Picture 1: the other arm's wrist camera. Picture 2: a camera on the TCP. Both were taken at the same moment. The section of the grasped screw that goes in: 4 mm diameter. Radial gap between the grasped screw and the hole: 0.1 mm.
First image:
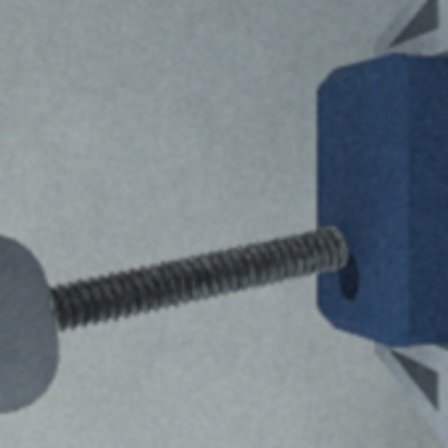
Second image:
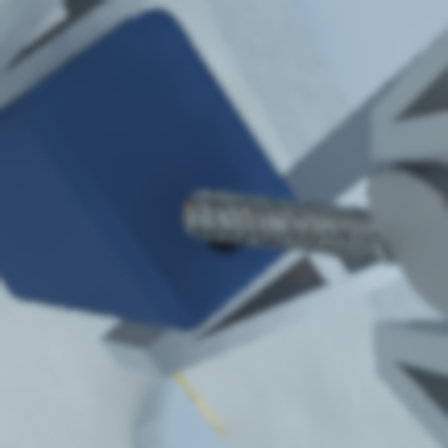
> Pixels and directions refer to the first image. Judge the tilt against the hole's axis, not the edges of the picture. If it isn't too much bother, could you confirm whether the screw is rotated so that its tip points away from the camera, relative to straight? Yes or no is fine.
Yes

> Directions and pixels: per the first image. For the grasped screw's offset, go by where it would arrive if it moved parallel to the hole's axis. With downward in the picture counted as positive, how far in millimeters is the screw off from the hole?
-2.8 mm

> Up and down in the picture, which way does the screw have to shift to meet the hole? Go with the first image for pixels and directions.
Down

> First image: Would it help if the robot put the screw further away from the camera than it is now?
No

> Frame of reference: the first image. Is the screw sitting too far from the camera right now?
Yes

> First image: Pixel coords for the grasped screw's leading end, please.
(337, 246)

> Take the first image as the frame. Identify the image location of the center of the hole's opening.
(348, 277)

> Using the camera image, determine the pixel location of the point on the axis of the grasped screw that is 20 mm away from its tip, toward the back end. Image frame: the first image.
(126, 293)

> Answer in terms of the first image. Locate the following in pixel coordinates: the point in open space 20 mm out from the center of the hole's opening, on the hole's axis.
(126, 287)

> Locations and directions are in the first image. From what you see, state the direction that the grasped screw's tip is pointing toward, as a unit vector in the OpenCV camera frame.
[0.80, -0.16, 0.58]

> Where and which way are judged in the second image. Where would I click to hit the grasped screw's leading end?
(200, 214)

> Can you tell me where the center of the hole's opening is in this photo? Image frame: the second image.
(226, 229)

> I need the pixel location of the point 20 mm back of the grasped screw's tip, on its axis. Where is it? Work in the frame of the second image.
(341, 231)

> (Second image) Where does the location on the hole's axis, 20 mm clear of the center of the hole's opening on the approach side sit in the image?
(332, 230)

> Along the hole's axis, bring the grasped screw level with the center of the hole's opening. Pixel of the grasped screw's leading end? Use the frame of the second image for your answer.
(198, 214)

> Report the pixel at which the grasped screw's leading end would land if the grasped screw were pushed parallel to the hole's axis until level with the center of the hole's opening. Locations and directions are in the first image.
(342, 246)
